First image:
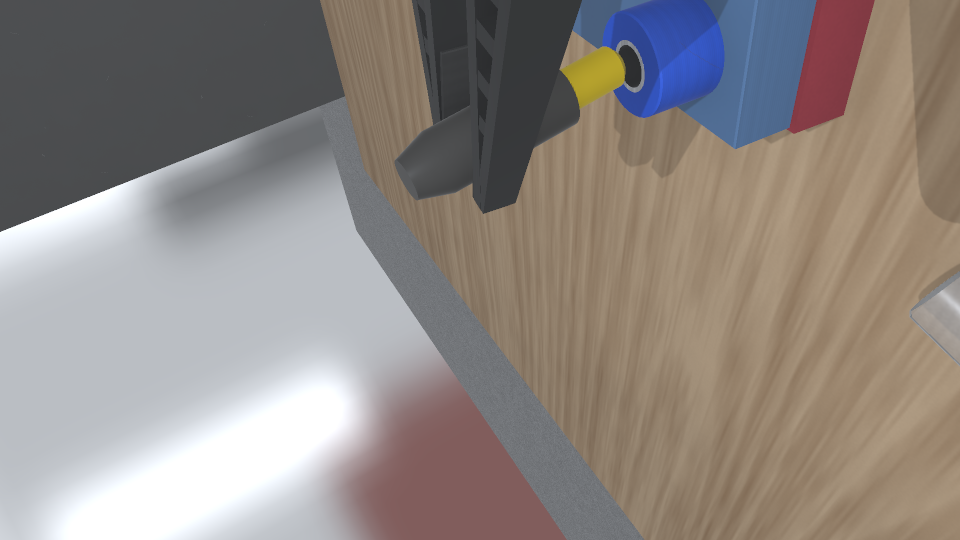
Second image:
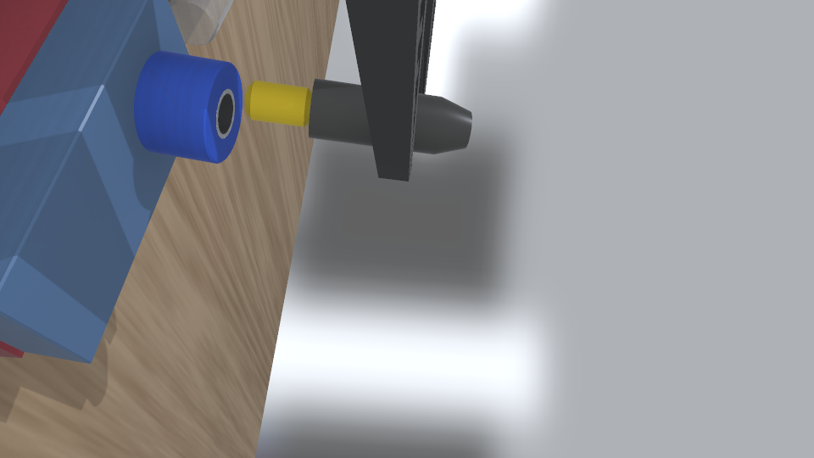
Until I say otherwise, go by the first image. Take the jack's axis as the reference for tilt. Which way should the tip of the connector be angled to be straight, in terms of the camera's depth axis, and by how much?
Toward the camera, 2°
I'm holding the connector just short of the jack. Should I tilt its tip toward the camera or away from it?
Toward the camera.
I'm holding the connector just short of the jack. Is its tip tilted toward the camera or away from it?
Away from the camera.
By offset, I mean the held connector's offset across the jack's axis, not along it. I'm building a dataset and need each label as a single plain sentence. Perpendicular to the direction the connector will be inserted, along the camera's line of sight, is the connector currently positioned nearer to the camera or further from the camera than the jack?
It is positioned nearer to the camera.
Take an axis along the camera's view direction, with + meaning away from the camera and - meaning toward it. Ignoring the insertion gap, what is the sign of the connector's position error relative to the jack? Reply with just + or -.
-
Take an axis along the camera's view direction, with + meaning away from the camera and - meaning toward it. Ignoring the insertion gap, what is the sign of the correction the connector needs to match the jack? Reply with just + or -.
+
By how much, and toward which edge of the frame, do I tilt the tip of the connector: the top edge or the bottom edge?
8° toward the bottom edge
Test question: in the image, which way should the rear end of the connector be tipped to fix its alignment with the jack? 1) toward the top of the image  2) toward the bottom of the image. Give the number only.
1
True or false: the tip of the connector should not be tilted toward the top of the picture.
True
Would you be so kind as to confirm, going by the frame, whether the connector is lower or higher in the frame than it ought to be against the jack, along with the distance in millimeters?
Higher, 1.4 mm
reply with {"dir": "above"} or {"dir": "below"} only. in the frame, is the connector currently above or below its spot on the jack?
{"dir": "above"}
